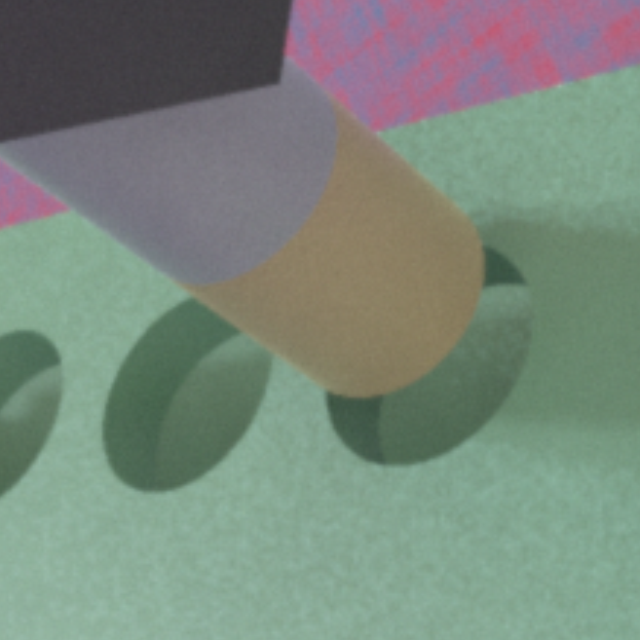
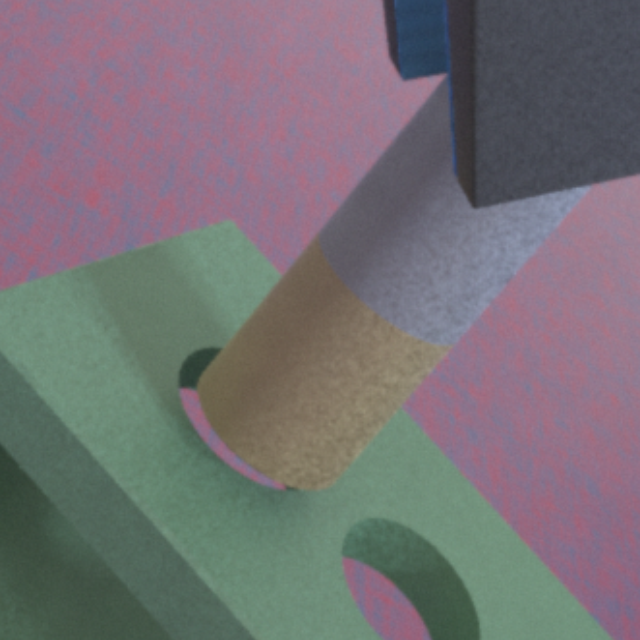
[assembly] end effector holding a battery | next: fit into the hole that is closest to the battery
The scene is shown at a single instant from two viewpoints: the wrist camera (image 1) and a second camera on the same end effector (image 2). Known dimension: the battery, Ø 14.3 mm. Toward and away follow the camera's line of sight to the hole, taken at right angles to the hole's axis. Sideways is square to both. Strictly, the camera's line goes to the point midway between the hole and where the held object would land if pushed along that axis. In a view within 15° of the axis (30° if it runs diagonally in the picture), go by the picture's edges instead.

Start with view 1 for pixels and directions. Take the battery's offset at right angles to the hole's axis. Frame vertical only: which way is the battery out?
Toward the top

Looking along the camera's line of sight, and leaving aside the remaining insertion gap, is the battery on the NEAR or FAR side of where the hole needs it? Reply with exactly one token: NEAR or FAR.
FAR

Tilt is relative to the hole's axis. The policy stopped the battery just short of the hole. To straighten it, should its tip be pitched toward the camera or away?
Its tip should be pitched toward the camera.

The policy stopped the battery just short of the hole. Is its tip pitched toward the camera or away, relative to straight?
Its tip is pitched away from the camera.
